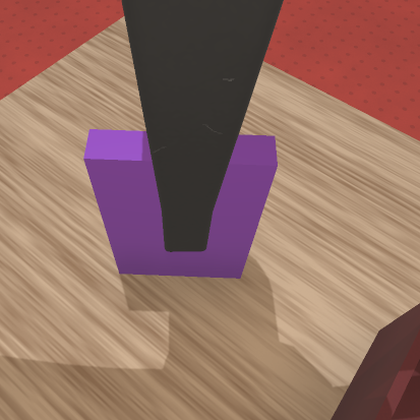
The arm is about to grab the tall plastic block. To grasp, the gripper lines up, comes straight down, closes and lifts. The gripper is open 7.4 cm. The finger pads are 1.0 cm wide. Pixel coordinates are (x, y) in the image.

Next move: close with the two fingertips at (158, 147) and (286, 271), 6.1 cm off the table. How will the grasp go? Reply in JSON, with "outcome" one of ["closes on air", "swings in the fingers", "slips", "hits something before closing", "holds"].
{"outcome": "holds"}
